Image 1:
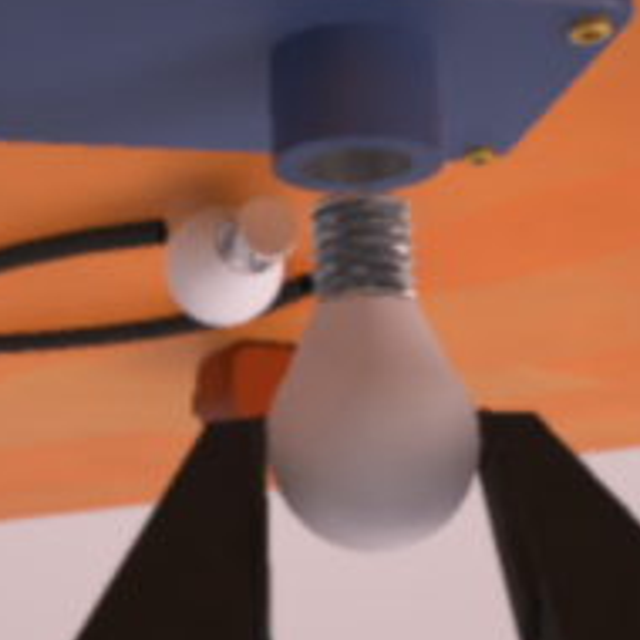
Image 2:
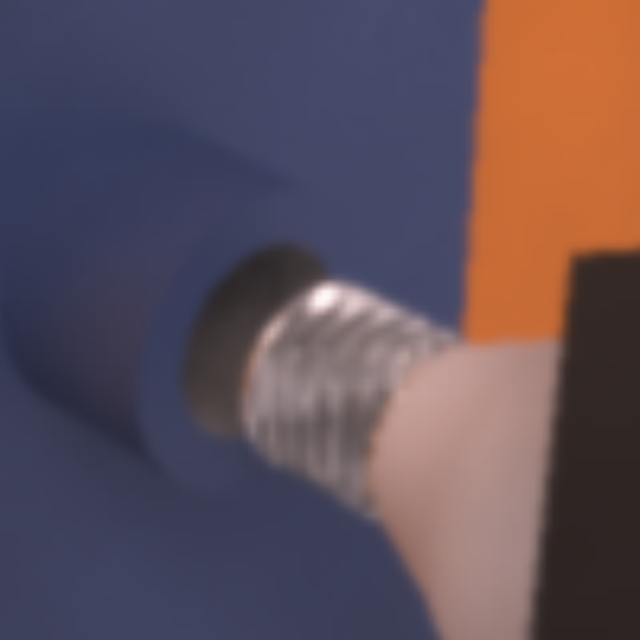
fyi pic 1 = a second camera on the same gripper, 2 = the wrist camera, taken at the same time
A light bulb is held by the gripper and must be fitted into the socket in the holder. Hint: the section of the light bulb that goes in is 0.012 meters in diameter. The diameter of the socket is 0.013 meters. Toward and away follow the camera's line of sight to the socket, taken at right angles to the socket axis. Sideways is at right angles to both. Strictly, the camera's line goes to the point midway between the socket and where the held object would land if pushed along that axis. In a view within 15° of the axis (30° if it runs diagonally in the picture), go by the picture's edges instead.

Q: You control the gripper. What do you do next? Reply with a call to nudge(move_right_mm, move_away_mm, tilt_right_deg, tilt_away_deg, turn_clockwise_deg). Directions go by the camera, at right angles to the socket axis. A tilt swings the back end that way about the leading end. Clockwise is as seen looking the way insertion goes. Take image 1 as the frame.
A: nudge(0.0, 0.3, -1, 0, 0)
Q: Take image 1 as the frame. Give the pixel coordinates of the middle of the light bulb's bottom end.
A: (359, 206)
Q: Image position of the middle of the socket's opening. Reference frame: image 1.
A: (357, 166)
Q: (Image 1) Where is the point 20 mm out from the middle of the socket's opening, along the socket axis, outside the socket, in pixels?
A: (364, 338)
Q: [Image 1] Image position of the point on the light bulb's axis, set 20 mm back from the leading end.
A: (369, 382)
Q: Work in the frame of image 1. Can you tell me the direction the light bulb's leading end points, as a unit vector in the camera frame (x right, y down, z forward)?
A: [-0.03, -0.90, 0.44]
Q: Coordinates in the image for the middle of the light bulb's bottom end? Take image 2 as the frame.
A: (308, 370)
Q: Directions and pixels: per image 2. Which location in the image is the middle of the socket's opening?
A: (260, 340)
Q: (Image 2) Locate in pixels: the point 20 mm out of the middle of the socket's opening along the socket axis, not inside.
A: (485, 462)
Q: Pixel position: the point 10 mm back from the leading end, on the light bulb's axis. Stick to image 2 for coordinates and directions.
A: (420, 429)
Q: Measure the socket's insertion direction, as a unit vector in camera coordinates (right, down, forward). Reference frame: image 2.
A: [-0.73, -0.20, 0.66]
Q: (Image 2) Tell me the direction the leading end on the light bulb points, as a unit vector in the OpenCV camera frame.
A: [-0.73, -0.19, 0.66]
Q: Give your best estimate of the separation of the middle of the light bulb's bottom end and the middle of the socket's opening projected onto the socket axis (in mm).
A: 4.9 mm
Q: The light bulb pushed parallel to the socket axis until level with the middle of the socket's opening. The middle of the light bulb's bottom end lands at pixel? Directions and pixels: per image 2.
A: (257, 342)
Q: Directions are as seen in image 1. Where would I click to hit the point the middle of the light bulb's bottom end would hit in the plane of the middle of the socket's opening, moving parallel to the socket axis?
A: (357, 165)
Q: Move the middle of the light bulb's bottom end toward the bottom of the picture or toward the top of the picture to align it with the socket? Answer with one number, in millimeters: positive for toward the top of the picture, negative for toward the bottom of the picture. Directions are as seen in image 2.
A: +0.2
